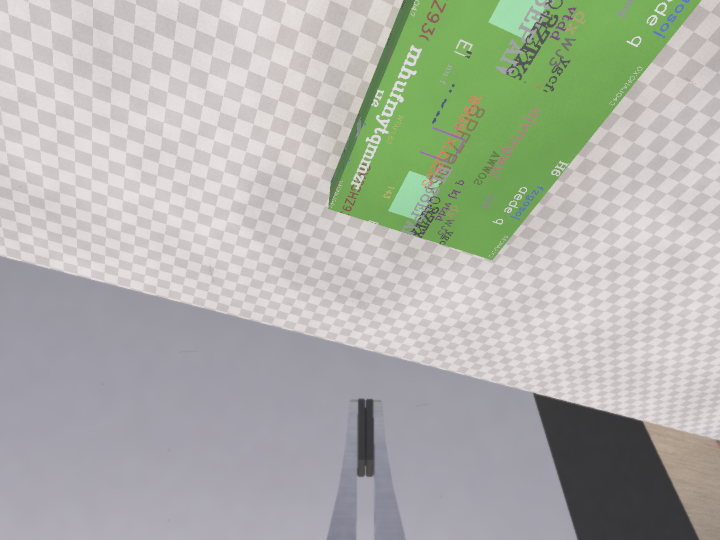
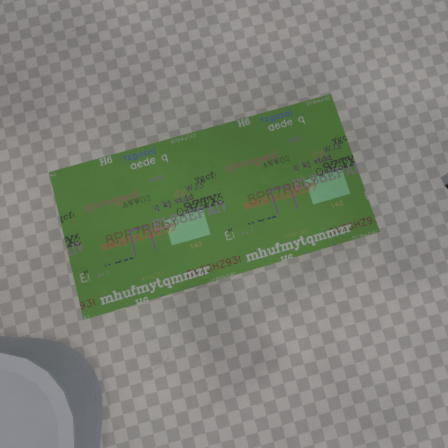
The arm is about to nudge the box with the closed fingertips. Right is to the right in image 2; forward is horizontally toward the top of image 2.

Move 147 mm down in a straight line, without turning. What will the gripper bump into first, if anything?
The box
